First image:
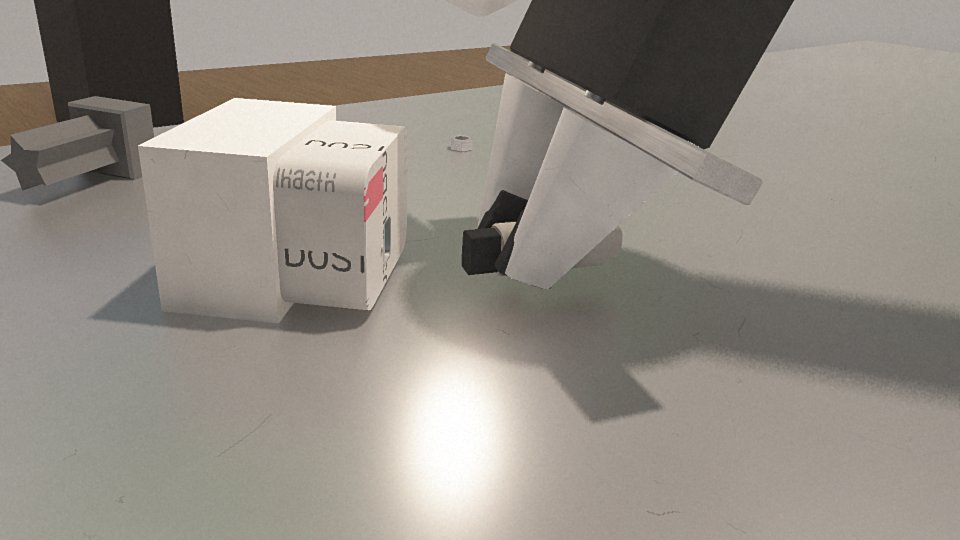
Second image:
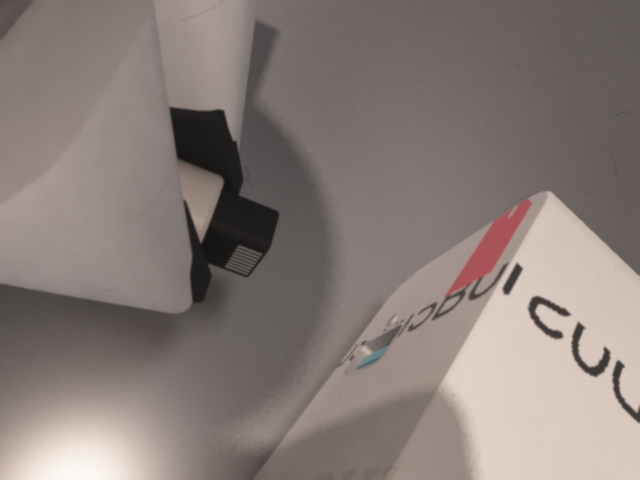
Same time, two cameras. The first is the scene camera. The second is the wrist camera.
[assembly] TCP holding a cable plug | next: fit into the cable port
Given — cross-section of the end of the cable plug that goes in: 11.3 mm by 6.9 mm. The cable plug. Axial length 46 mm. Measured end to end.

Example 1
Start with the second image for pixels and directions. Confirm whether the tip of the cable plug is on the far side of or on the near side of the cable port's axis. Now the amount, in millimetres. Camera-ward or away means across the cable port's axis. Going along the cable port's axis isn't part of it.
far side, 2 mm
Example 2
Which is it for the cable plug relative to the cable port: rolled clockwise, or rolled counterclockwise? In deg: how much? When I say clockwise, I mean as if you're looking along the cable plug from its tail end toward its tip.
counterclockwise, 1°
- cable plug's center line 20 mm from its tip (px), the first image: (533, 246)
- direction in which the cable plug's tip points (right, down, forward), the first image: [-0.94, 0.10, -0.33]
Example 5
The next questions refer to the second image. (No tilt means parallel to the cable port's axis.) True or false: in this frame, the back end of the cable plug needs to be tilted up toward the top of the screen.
True
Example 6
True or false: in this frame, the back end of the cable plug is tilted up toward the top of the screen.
False
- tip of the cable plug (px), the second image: (263, 245)
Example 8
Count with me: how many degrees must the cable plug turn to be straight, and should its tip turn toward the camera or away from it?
14 degrees, toward the camera.
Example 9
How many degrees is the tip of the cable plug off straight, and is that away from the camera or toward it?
14°, away from the camera
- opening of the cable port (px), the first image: (387, 239)
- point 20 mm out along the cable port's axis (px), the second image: (271, 254)
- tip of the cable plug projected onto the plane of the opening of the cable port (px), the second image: (370, 348)
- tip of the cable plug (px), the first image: (465, 252)
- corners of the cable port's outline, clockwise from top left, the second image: (365, 343), (405, 322), (379, 359), (340, 377)
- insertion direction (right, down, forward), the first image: [-0.99, -0.10, 0.08]
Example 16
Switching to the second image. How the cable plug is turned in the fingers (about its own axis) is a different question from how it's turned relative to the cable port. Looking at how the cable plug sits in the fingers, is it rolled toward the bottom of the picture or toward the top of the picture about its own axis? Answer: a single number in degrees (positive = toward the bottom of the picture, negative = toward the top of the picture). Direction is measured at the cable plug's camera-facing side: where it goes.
0
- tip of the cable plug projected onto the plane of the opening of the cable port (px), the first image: (386, 245)
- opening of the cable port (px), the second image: (372, 350)
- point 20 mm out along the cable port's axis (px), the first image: (459, 246)
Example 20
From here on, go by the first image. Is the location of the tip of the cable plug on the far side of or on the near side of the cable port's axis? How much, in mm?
0 mm
